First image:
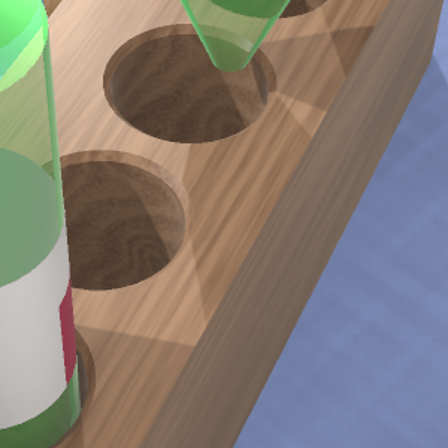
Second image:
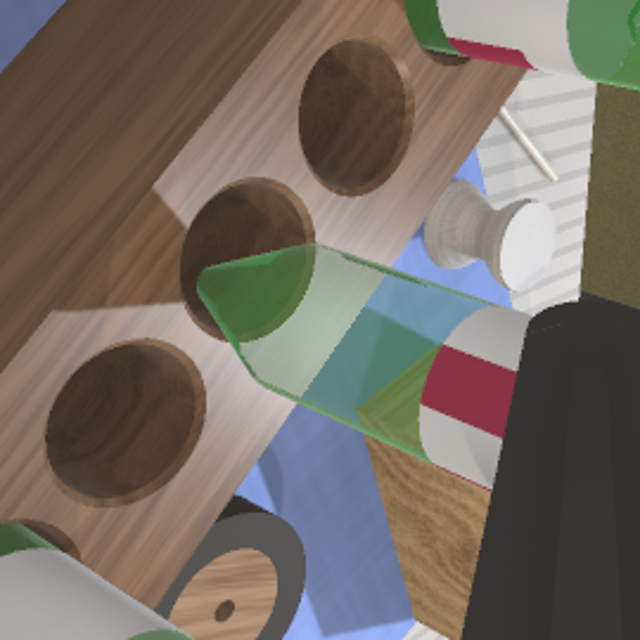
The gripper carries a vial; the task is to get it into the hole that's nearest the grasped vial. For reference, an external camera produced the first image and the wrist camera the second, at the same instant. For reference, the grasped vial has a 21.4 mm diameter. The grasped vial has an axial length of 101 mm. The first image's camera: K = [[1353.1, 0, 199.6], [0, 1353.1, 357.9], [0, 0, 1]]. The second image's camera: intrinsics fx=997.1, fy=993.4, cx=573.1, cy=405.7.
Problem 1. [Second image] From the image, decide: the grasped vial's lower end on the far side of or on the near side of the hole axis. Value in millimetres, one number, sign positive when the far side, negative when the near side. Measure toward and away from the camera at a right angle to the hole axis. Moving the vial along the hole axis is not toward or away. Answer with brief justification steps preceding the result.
The second image: tip at [212, 283], hole at [251, 261]
The first image: tip at [230, 59], hole at [190, 81]
Let g be the gap along the axis, d the offset away from the second image's camera, and s the offset downward in the second image
s ≈ 5.2 mm
In the second image it looks -4.1 mm out along the axis: 0.67 g + 0.74 d - 0.02 s = -4.1
In the first image it looks 5.9 mm across the axis (right is positive): -1.0 d + 0.07 s = 5.9
Solving: g = 0.2 mm, d = -5.5 mm
=> -5.5
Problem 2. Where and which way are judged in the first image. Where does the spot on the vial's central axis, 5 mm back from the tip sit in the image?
[231, 33]
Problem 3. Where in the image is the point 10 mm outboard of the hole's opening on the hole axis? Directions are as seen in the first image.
[191, 28]
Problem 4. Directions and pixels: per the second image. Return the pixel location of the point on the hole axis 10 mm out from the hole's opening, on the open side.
[297, 278]
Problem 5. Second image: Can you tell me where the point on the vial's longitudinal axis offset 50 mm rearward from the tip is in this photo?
[476, 388]
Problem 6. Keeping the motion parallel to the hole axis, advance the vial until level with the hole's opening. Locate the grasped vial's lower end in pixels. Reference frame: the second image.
[211, 283]
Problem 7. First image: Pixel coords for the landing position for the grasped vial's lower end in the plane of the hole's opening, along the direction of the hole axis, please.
[230, 60]
